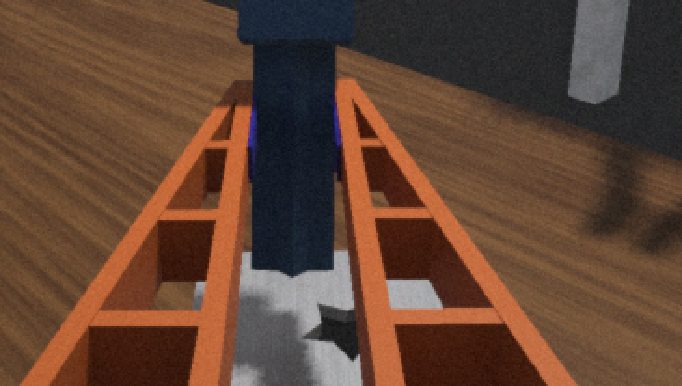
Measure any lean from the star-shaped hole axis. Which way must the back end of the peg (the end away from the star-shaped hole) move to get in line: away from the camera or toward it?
Toward it
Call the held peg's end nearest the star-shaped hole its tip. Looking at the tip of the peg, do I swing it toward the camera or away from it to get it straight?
Away
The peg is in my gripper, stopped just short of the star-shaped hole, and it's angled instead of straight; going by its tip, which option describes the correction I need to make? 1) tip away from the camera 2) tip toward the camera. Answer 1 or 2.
1
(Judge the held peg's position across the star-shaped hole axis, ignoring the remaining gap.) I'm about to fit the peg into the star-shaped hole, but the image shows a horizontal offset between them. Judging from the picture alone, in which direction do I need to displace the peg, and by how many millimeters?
Right, 10.2 mm.
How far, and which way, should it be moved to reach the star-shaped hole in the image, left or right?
10.2 mm right
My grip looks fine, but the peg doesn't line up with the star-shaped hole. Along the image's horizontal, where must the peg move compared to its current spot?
To the right of it.
